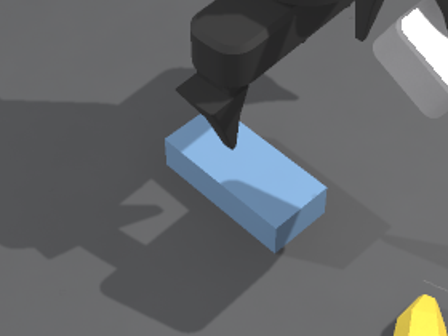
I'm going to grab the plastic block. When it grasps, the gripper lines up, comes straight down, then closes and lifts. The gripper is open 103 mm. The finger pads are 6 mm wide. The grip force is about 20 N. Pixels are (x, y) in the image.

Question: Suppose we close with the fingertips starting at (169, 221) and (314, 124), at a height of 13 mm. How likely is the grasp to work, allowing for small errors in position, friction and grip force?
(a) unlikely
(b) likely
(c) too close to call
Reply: b
